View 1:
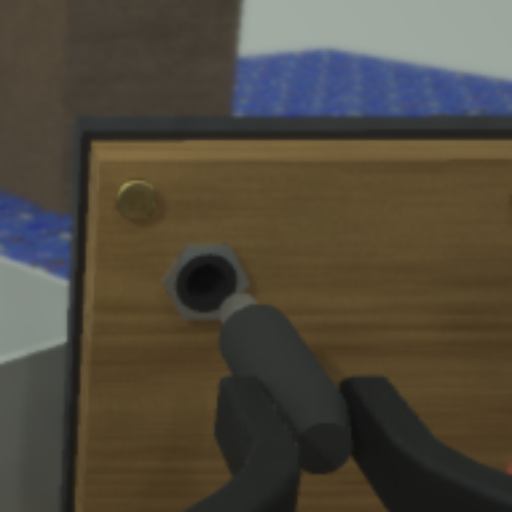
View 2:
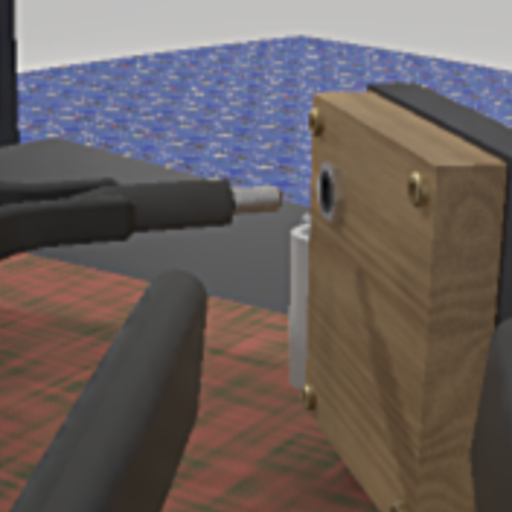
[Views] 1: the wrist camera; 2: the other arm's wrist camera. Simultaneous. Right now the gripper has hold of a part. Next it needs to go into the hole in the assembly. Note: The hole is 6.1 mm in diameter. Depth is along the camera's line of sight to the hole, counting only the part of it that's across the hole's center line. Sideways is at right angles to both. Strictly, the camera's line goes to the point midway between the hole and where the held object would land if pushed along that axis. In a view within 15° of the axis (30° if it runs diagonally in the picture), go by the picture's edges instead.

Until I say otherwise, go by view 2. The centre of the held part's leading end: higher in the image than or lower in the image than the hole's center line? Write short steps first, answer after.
Tip at (279, 198), hole at (326, 191)
Gap along the axis ≈ 10.9 mm
Pushed straight in, it lands at (329, 195)
Its miss has a component of 3.7 px down in the image
Scale that way ≈ 4.75 px/mm
Offset = 3.7 / 4.75 = 0.8 mm
So: Lower

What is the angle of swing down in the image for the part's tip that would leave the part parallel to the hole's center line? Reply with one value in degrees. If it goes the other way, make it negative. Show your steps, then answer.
Tip at (279, 198)
20 mm back along its center line: (184, 204)
If it were straight, that would be at (184, 204)
The difference has a component of 0.0 px down in the image
At about 4.93 px/mm, that's 0.0 / 4.93 = 0.0 mm
Its rear end leans asin(0.0 / 20) = 0° that way
So: 0

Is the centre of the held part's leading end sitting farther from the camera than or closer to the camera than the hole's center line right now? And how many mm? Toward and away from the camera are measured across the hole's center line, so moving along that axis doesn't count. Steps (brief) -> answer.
View 2: tip at (279, 198), hole at (326, 191)
View 1: tip at (237, 309), hole at (206, 283)
Let g be the gap along the axis, d the offset away from view 2's camera, and s the offset downward in view 2
s ≈ 0.8 mm
In view 2 it looks 9.7 mm out along the axis: 0.95 g + 0.31 d = 9.7
In view 1 it looks 1.9 mm across the axis (right is positive): -0.96 d - 0.29 s = 1.9
Solving: g = 10.9 mm, d = -2.2 mm
So: Closer, 2.2 mm

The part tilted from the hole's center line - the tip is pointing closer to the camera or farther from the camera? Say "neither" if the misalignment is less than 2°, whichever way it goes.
neither

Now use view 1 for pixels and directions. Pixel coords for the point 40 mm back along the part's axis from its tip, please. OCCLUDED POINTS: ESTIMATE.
(315, 436)

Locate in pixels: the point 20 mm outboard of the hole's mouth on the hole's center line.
(234, 332)

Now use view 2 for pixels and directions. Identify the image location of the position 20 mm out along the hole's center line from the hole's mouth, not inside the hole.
(234, 197)

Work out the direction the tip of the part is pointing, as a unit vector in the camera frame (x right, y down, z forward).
[0.94, -0.11, 0.33]

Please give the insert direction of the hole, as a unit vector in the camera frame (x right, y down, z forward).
[0.94, -0.10, 0.33]

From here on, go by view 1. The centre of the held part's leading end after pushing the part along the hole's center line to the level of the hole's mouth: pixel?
(222, 284)

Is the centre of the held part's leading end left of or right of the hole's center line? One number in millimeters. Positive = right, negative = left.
1.9

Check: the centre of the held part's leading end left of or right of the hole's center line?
Right
